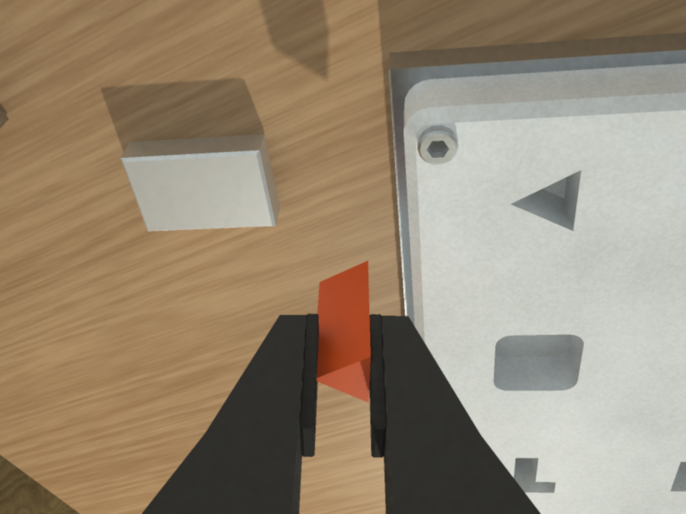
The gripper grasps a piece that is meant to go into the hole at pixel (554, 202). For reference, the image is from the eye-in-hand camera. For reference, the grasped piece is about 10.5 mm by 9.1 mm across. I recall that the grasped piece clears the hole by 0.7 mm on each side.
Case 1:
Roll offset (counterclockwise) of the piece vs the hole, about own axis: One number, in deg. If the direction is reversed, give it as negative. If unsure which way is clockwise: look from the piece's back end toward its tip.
-6
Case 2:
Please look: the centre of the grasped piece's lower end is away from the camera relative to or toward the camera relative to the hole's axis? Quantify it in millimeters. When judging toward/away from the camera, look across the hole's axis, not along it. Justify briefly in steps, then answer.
Tip at [351, 282], hole at [554, 202]
Gap along the axis ≈ 2.7 mm
Pushed straight in, it lands at [352, 272]
Its miss has a component of 57.7 px away from the camera
Scale that way ≈ 4.27 px/mm
Offset = 57.7 / 4.27 = 13.5 mm
Answer: 13.5 mm away
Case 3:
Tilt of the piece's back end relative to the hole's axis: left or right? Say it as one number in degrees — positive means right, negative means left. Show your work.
Tip at [351, 282]
20 mm back along its center line: [350, 357]
If it were straight, that would be at [343, 363]
The difference has a component of 8.5 px right
At about 5.93 px/mm, that's 8.5 / 5.93 = 1.4 mm
Its back end leans asin(1.4 / 20) = 4° that way, so its tip points left
Answer: 4
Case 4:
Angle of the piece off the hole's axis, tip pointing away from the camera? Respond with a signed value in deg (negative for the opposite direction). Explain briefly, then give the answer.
Tip at [351, 282]
20 mm back along its center line: [350, 357]
If it were straight, that would be at [343, 363]
The difference has a component of 5.1 px toward the camera
At about 4.08 px/mm, that's 5.1 / 4.08 = 1.2 mm
Its back end leans asin(1.2 / 20) = 3° that way, so its tip points away from the camera
Answer: 3
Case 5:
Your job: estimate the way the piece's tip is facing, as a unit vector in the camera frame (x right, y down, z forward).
[0.01, -0.59, 0.81]
